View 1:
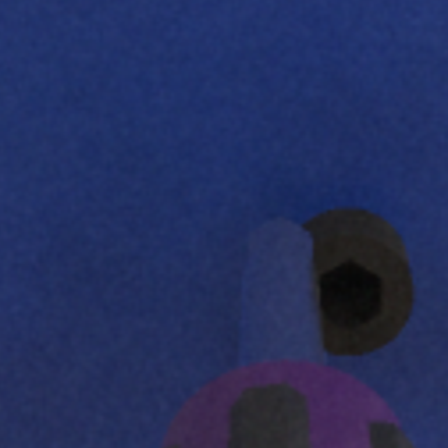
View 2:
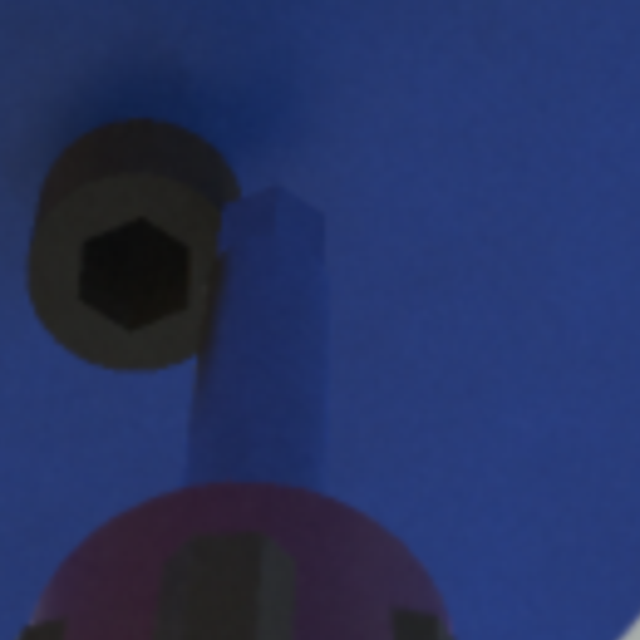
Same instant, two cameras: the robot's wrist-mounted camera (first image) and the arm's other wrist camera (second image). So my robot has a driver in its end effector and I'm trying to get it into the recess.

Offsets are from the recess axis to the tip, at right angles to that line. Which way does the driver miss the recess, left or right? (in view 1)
left

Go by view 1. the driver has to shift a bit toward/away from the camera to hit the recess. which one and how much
away, 6 mm

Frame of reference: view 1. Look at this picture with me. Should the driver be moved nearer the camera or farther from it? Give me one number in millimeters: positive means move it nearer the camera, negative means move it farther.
-6 mm

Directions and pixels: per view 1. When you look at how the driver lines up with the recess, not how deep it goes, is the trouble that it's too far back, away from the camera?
No

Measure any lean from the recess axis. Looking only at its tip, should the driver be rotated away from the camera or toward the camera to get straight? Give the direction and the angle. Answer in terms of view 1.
Away from the camera, 2°
